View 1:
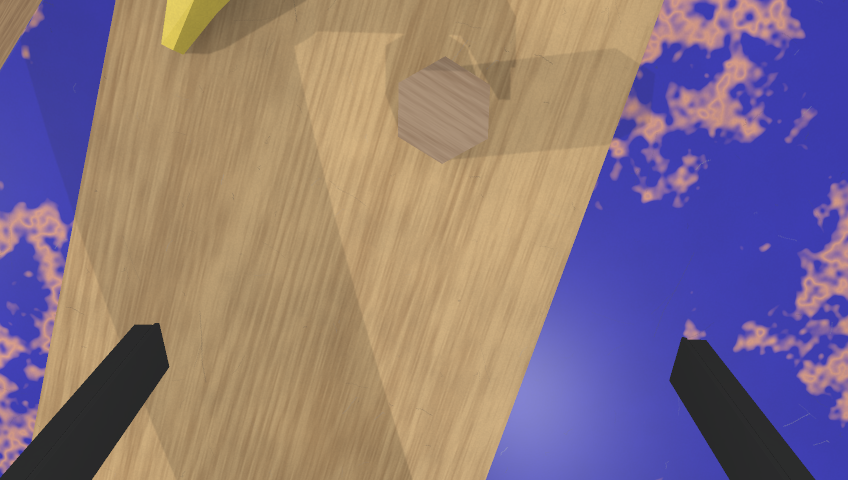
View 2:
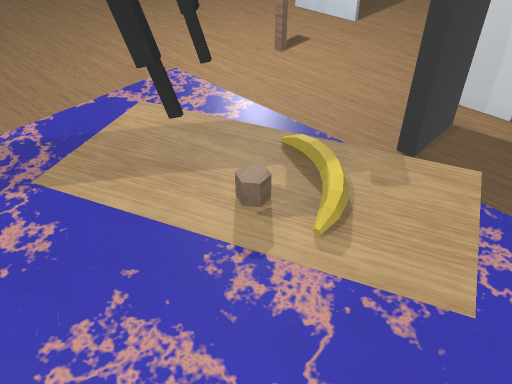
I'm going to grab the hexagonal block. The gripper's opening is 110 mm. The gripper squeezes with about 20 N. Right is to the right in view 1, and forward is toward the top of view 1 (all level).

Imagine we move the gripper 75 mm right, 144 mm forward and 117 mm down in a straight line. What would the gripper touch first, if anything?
The banana
